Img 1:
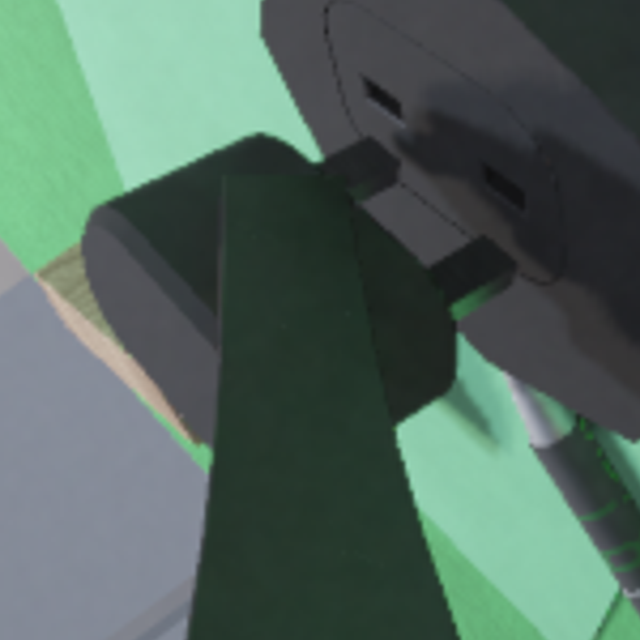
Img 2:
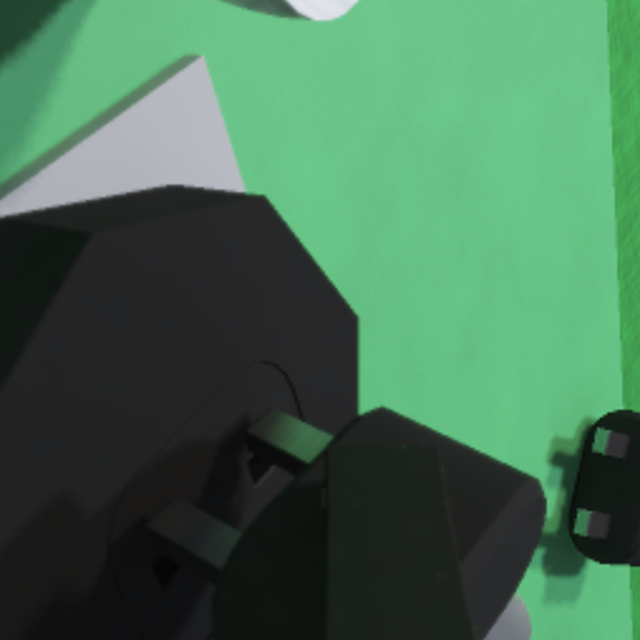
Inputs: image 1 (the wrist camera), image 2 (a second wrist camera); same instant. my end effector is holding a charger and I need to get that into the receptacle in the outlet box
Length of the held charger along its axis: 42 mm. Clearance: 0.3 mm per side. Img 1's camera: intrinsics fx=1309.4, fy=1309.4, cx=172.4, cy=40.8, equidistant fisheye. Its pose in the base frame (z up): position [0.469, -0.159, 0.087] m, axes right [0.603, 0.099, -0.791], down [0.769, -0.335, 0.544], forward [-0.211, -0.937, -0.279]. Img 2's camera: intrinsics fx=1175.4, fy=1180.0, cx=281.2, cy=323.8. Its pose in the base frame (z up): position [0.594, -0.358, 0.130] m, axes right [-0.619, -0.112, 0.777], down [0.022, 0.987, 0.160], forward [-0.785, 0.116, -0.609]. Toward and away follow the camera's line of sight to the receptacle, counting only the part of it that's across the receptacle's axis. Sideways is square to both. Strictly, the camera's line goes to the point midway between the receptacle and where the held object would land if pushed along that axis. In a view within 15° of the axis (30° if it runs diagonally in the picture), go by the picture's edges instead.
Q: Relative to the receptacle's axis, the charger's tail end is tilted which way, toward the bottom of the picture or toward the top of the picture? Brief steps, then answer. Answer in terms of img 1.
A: Leading end at x=442, y=206
30 mm back along its center line: x=255, y=309
If it were straight, that would be at x=261, y=349
The difference has a component of 35.2 px toward the top of the picture
At about 8.3 px/mm, that's 35.2 / 8.3 = 4.2 mm
Its tail end leans asin(4.2 / 30) = 8° that way, so its leading end points toward the bottom of the picture
Answer: up

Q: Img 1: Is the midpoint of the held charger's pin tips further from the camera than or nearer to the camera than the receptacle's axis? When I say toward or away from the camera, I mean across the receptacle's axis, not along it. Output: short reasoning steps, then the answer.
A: Img 1: leading end at x=442, y=206, receptacle at x=440, y=143
Img 2: leading end at x=210, y=471, receptacle at x=222, y=508
Let g be the gap along the axis, d the offset away from img 1's camera, and s the offset downward in img 1
s ≈ 6.4 mm
In img 1 it looks 4.8 mm out along the axis: 0.92 g + 0.39 d - 0.01 s = 4.8
In img 2 it looks -4.3 mm across the axis (down is positive): -0.94 d + 0.34 s = -4.3
Solving: g = 2.4 mm, d = 6.9 mm
Answer: further

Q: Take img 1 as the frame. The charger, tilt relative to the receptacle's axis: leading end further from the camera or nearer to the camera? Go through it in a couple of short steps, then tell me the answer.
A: If it were straight, the charger would be seen about 69° from end-on
It's seen about 56° from end-on
Its tail end leans 69 - 56 = 13° nearer to the camera, so its leading end points further from the camera
Answer: further
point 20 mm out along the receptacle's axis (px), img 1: x=318, y=238
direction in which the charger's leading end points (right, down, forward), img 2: [-0.81, -0.37, 0.45]
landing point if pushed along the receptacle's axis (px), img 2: x=197, y=467
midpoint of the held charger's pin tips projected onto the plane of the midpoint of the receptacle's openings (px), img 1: x=455, y=195

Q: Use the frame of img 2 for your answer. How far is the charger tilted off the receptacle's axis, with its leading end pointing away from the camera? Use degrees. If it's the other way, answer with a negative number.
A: -12

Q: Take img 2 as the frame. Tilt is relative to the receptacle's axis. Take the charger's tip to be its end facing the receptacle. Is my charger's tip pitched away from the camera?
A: No.
